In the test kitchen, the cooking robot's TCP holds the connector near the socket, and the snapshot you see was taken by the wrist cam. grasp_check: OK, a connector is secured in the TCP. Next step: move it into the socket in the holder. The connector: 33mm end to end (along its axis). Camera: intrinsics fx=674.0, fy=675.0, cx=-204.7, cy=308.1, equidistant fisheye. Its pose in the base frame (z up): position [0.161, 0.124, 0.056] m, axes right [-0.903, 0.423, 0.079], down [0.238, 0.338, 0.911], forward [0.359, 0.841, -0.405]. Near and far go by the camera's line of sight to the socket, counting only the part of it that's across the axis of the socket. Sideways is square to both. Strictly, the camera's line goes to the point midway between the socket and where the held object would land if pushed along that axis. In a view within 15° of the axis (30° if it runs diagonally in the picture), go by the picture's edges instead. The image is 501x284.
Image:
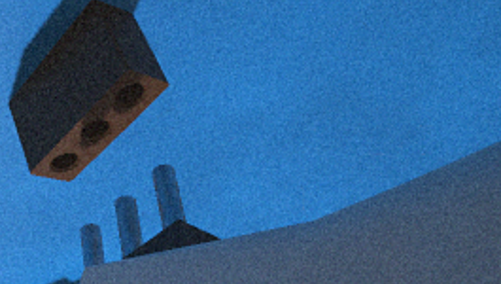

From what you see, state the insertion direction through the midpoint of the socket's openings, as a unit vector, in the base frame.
[0.00, 0.00, -1.00]
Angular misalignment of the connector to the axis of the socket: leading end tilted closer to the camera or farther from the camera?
Farther
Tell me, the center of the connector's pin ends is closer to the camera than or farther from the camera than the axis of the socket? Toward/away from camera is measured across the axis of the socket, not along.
Farther
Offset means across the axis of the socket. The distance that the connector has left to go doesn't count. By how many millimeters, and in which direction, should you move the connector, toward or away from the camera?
6.3 mm toward the camera
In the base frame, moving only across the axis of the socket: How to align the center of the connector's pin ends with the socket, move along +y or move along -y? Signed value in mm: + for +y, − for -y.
-6.1
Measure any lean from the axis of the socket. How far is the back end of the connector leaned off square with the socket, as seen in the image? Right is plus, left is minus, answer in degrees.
-8°
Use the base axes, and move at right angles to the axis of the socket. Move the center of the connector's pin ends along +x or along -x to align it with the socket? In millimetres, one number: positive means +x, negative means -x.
1.4
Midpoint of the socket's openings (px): [97, 131]
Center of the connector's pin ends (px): [125, 202]
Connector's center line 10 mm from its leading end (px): [131, 243]
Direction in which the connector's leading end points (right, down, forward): [0.12, -0.89, 0.44]
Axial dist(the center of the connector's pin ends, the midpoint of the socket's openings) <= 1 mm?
No
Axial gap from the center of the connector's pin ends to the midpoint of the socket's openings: 14.6 mm
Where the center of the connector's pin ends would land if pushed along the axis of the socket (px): [104, 145]
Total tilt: 12°
